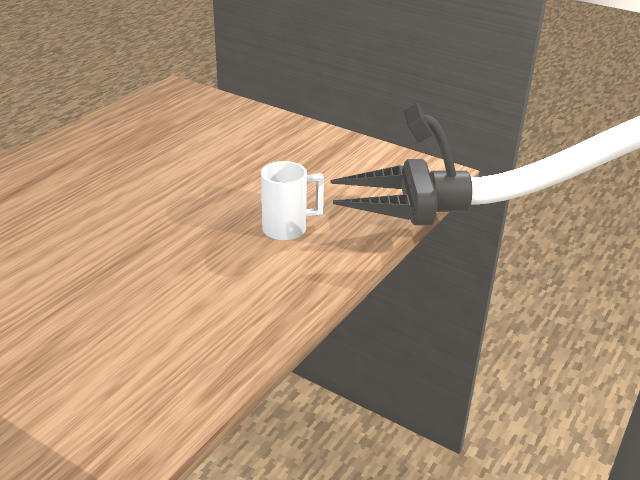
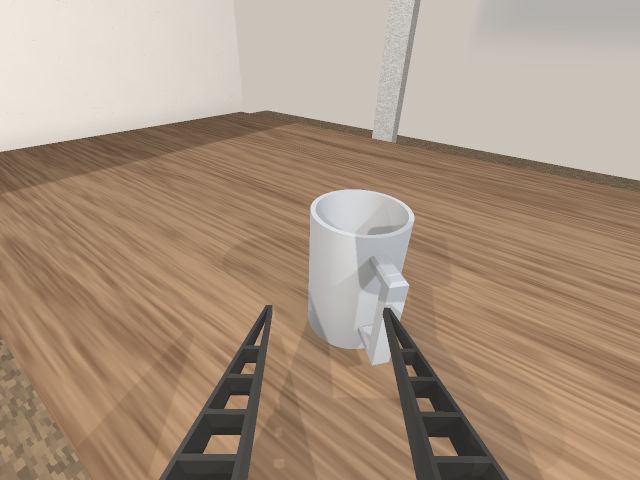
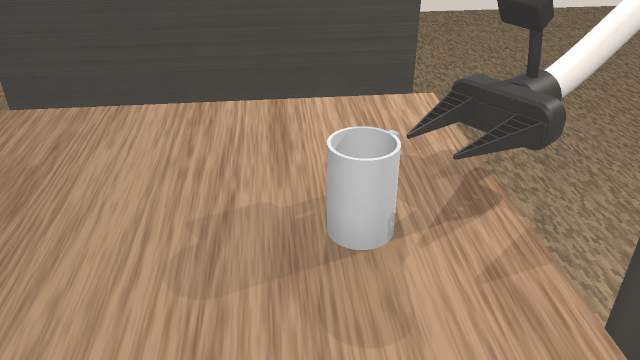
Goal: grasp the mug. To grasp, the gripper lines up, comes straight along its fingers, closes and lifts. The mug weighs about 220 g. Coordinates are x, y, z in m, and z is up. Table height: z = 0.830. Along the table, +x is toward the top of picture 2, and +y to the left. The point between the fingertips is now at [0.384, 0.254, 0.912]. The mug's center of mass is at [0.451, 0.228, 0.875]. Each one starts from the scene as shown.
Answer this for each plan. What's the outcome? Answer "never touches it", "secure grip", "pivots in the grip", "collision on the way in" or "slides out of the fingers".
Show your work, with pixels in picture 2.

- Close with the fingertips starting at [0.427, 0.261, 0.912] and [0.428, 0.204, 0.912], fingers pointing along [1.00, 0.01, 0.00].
Open fingertips: [315, 258] and [404, 261]
Their height above the table: 0.082 m
Way in: clear.
The fingers overlap it by 0.033 m from their tips.
Width at the pads: 0.029 m
Once gripped, the pads press on it head-on.
Weight: about 220 g
Center of mass: [356, 279]
The pads can hold that.
Answer: secure grip

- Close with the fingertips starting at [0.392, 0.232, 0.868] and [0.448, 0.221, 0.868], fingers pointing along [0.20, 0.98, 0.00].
Open fingertips: [358, 350] and [365, 289]
Their height above the table: 0.038 m
Way in: a finger hits the mug at [395, 293].
Answer: collision on the way in

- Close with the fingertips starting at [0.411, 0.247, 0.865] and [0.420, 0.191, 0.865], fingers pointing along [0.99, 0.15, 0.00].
Open fingertips: [333, 328] and [412, 320]
Their height above the table: 0.035 m
Way in: clear.
The fingers overlap it by 0.021 m from their tips.
Width at the pads: 0.012 m
Once gripped, the pads press on it head-on.
Weight: about 220 g
Center of mass: [356, 279]
The pads can hold that.
Answer: secure grip
